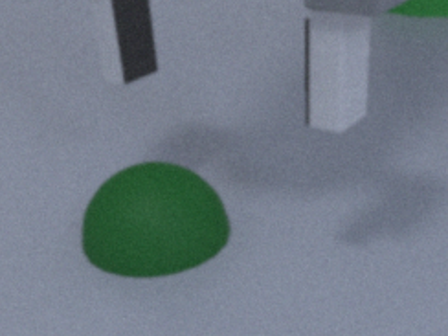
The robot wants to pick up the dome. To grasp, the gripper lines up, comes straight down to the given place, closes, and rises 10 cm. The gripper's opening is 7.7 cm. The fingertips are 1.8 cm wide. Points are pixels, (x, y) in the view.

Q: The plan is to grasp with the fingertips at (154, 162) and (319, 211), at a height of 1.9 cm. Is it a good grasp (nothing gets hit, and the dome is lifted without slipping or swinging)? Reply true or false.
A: false
